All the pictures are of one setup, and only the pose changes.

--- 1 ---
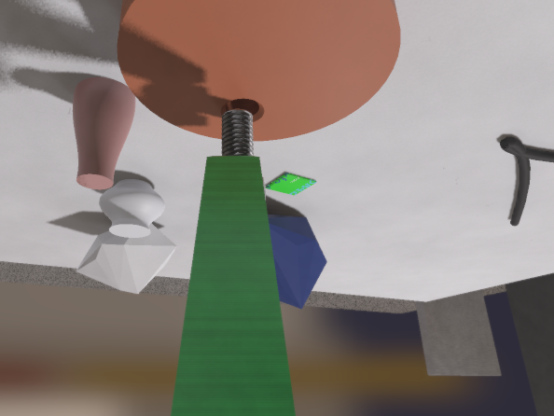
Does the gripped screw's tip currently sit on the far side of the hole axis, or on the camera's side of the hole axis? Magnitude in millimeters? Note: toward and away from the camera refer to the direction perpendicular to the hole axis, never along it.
0.0 mm
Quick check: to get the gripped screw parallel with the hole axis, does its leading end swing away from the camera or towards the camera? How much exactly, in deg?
Away, 2 deg
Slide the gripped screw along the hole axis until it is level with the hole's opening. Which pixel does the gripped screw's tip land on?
(237,112)

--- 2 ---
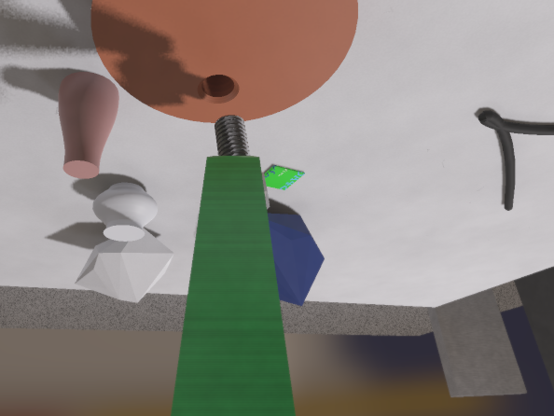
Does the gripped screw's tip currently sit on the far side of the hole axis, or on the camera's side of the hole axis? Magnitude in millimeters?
Far side, 3.1 mm
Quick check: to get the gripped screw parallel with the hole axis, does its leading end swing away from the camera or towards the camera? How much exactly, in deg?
Towards, 2 deg
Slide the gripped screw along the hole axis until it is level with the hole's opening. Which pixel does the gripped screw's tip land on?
(227,95)

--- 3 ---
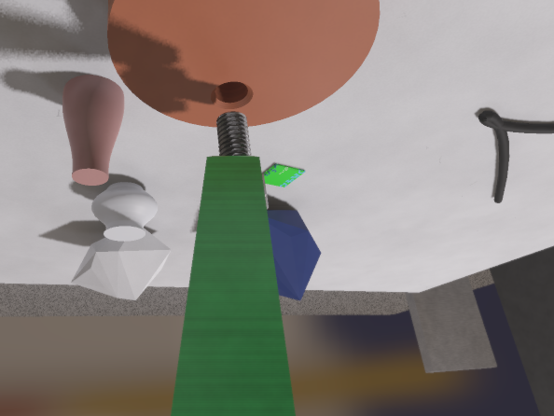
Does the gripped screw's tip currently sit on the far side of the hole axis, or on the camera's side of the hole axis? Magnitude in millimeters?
Far side, 1.3 mm
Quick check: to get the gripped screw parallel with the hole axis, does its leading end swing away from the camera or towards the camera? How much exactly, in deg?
0 deg
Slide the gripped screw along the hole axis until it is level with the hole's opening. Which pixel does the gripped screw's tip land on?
(229,98)

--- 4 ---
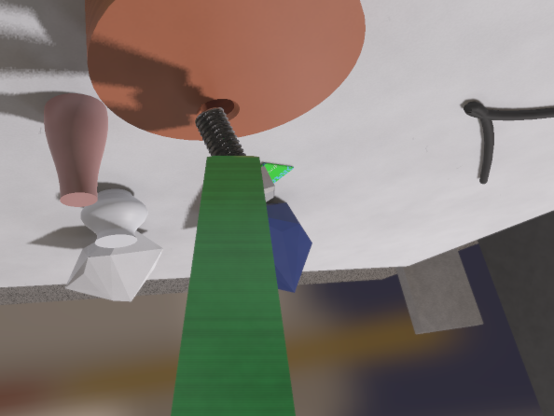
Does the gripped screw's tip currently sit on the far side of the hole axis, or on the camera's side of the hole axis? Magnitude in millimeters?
Camera's side, 3.6 mm
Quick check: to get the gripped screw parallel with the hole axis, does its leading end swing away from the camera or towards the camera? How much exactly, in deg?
Away, 7 deg
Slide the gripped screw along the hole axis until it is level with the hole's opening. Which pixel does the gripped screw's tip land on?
(207,107)
